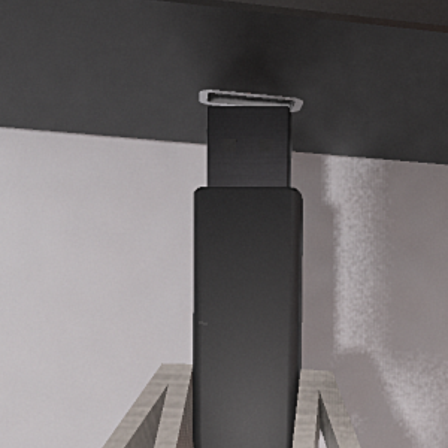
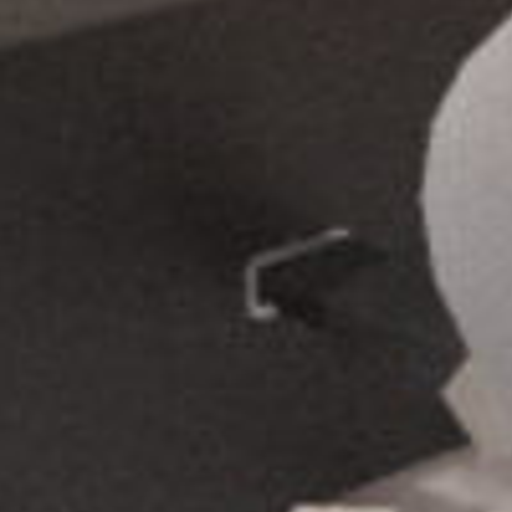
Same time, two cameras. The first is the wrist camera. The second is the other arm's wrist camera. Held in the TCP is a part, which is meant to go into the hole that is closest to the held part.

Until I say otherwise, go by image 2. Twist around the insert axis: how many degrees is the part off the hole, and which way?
12°, counterclockwise

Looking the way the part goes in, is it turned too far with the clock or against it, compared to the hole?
Against it

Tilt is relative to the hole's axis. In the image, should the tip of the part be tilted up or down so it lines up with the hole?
up

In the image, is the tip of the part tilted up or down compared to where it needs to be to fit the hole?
down

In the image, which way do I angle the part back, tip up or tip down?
Tip up
